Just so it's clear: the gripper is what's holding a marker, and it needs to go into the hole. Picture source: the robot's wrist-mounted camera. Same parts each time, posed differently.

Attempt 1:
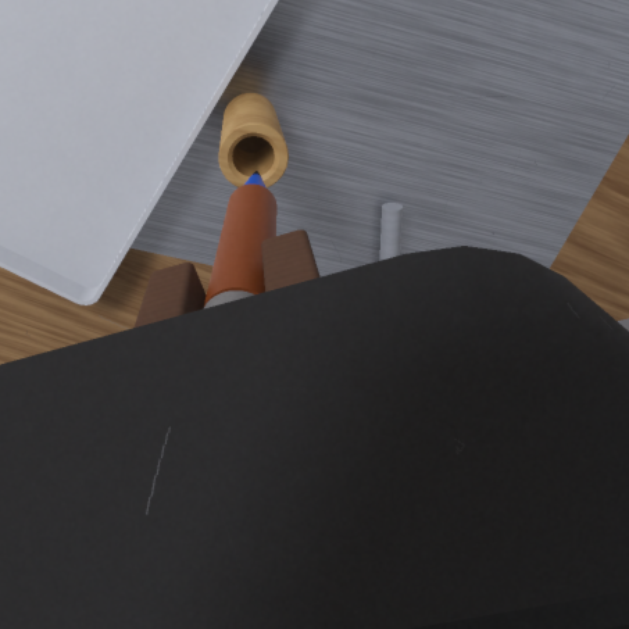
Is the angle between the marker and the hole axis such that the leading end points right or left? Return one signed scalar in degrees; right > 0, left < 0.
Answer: 5
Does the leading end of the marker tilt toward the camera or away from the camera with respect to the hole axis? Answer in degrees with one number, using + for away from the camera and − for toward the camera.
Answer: -1
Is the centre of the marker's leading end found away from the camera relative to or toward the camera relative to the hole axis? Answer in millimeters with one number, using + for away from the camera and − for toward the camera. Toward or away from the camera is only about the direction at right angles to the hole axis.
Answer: 3.1
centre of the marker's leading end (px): (256, 172)
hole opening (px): (253, 158)
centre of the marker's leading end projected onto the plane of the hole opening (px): (256, 166)

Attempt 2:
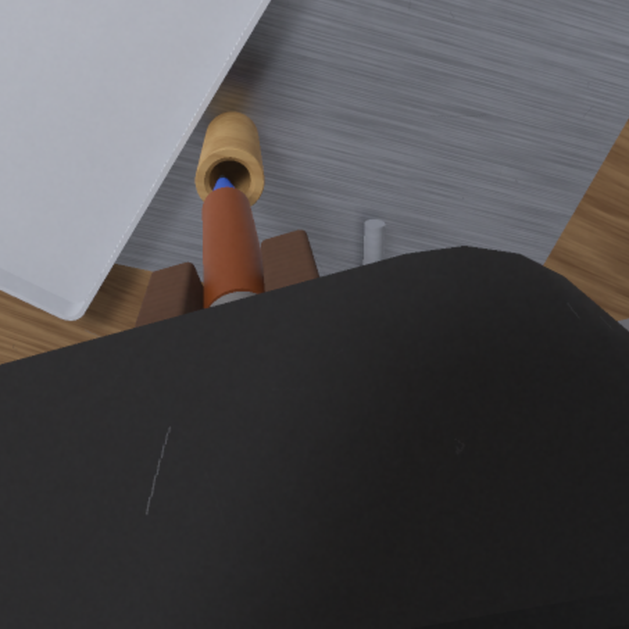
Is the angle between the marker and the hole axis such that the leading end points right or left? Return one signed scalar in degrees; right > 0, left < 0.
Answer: -4
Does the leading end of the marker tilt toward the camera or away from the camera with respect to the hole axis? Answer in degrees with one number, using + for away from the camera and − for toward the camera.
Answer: 0
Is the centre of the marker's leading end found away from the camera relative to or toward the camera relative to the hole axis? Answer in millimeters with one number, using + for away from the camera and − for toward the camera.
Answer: -3.5
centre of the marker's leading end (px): (222, 176)
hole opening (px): (229, 181)
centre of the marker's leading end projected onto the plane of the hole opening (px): (222, 171)

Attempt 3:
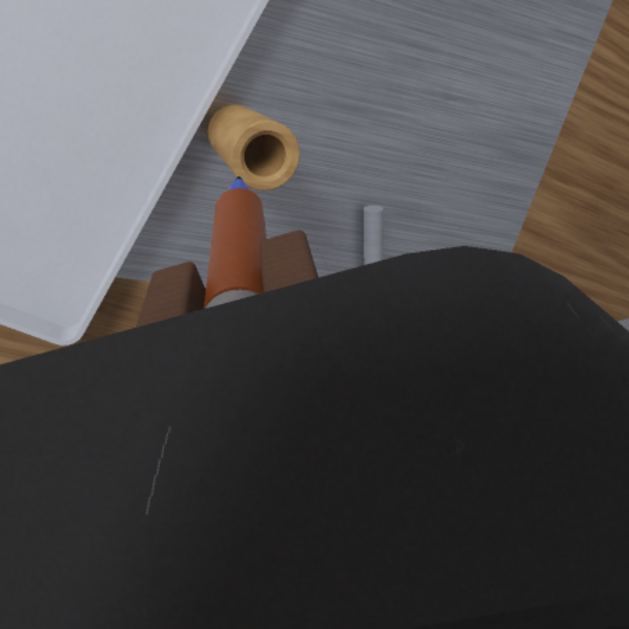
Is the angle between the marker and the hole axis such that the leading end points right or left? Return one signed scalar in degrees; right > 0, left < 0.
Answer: 11
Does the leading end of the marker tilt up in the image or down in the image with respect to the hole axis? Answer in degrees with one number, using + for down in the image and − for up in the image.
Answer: -6
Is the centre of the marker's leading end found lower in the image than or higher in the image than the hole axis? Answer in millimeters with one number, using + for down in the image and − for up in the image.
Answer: 6.3
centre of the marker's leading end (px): (239, 178)
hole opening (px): (266, 156)
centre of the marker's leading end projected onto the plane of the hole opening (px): (237, 176)

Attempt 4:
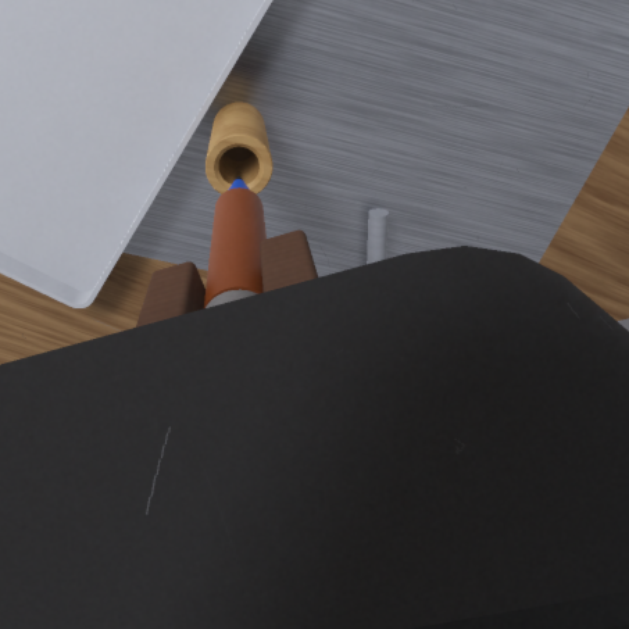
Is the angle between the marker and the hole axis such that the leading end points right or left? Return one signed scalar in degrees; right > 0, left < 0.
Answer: 0
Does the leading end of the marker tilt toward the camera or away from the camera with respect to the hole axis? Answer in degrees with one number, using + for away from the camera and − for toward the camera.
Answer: 0
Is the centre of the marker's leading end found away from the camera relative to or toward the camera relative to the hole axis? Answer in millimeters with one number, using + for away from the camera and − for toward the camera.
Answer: 0.0
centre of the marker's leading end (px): (239, 178)
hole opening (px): (239, 168)
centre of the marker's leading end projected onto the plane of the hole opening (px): (239, 168)

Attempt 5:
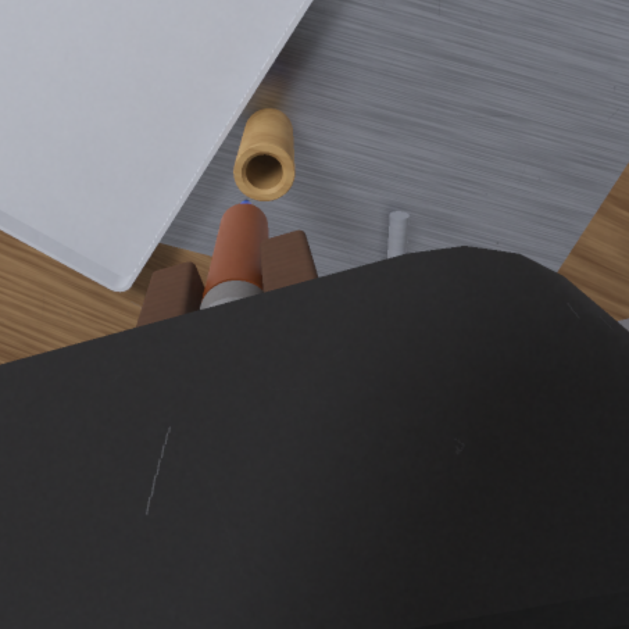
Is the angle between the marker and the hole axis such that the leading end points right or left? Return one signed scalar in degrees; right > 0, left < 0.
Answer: -2
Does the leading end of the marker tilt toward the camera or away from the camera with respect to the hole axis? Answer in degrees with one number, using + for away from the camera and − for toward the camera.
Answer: 9
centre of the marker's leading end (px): (246, 201)
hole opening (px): (264, 173)
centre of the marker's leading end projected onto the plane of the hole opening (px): (251, 173)

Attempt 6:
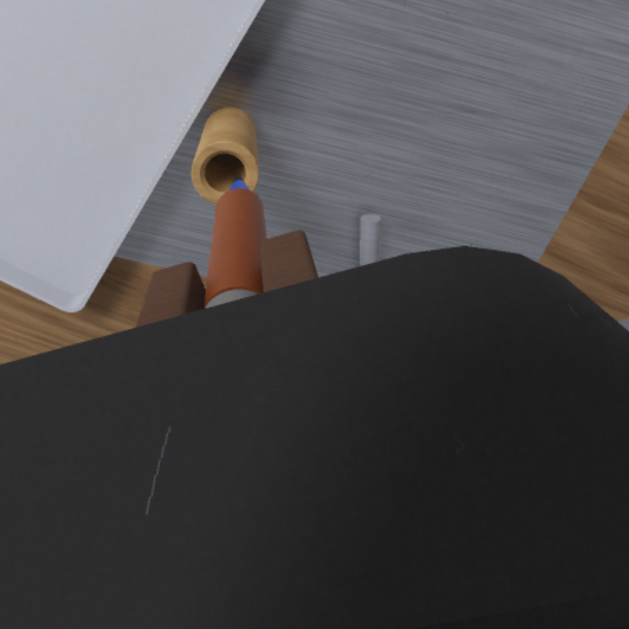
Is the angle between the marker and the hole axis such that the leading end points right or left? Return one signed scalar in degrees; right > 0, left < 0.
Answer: -1
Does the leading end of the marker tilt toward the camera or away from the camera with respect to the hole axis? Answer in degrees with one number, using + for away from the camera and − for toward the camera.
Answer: 0
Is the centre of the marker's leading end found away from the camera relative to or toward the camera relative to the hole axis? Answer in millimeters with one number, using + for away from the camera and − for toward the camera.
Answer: -2.2
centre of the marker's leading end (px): (239, 178)
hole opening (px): (224, 174)
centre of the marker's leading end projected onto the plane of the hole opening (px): (239, 170)
